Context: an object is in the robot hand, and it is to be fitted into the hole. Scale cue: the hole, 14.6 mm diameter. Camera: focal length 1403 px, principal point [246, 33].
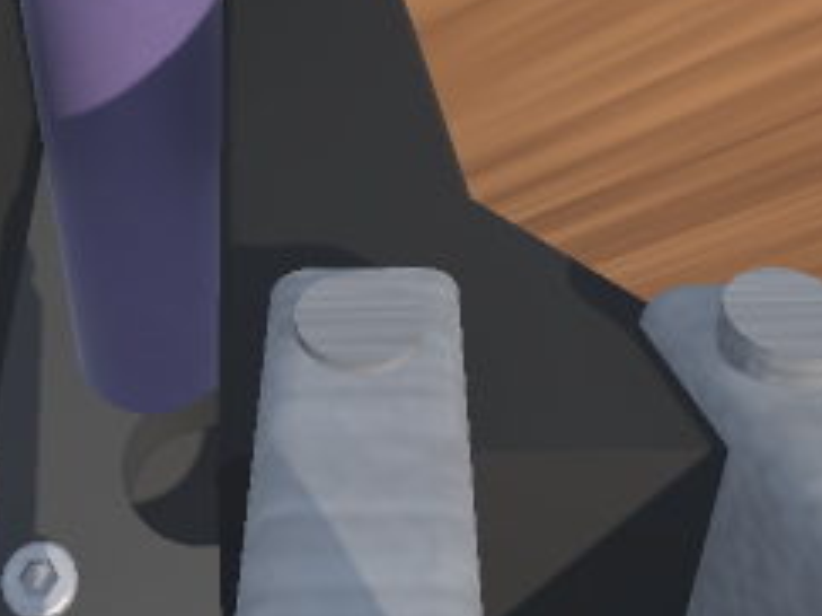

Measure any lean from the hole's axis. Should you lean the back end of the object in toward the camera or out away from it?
toward
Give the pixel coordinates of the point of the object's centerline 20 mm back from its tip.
[139, 174]
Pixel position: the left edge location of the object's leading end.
[78, 354]
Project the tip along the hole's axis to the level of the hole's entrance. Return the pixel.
[172, 469]
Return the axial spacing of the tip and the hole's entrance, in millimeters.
28.4
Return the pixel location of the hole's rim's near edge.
[212, 545]
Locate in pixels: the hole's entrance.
[202, 464]
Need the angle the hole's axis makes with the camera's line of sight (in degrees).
18
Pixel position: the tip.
[154, 345]
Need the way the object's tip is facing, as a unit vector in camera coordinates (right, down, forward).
[0.00, 0.70, 0.71]
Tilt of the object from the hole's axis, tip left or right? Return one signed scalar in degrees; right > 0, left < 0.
-1
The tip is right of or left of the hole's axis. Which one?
left
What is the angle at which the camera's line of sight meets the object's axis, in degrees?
32
